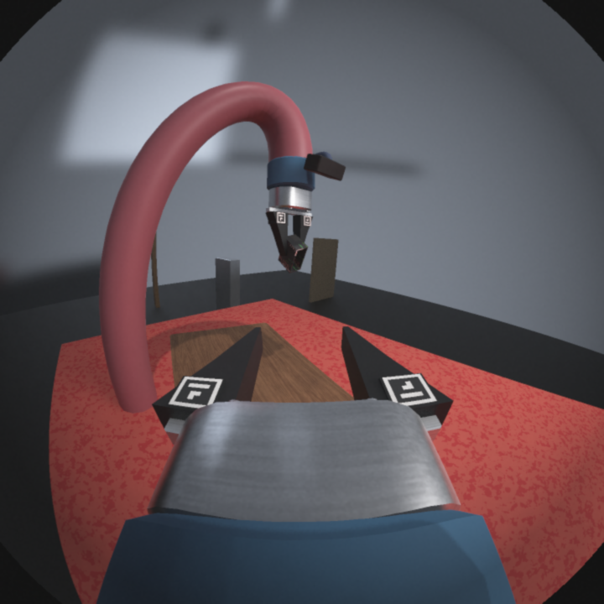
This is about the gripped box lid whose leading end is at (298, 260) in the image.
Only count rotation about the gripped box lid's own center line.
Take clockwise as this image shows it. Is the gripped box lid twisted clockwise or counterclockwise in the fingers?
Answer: counterclockwise
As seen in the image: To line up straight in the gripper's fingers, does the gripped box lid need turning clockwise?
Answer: yes
